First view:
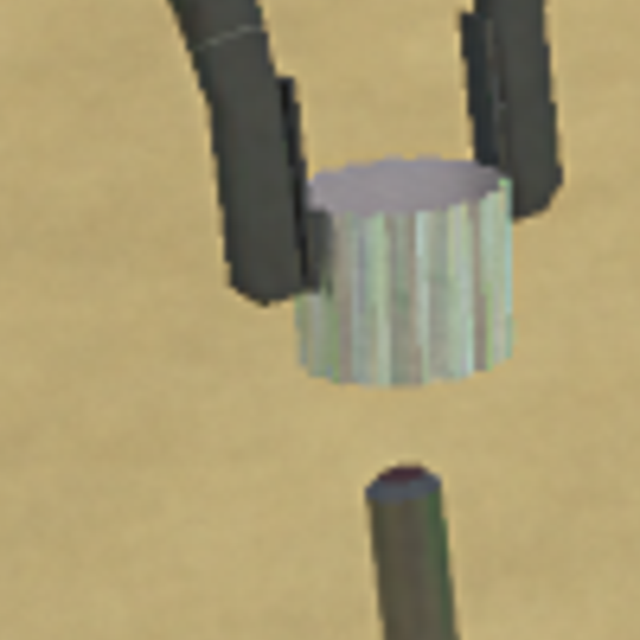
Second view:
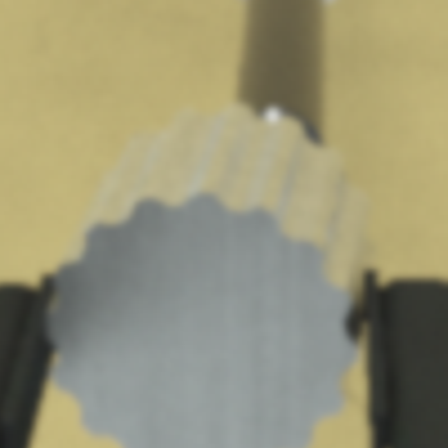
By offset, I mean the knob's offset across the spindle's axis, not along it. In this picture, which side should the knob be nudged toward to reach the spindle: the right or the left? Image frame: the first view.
It should be nudged toward the left.
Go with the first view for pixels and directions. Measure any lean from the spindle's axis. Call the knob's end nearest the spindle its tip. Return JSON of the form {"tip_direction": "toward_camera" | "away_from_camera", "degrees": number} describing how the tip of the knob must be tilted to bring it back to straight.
{"tip_direction": "away_from_camera", "degrees": 3}
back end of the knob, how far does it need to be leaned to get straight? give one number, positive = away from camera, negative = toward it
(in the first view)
-3°
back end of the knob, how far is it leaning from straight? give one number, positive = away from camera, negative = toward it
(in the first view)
+3°
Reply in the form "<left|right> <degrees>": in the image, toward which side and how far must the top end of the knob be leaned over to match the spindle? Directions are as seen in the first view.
left 4
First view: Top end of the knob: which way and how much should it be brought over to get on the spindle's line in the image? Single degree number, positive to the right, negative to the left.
-4°
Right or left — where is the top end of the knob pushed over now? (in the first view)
It is pushed over to the right.
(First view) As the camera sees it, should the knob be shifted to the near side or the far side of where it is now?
the near side
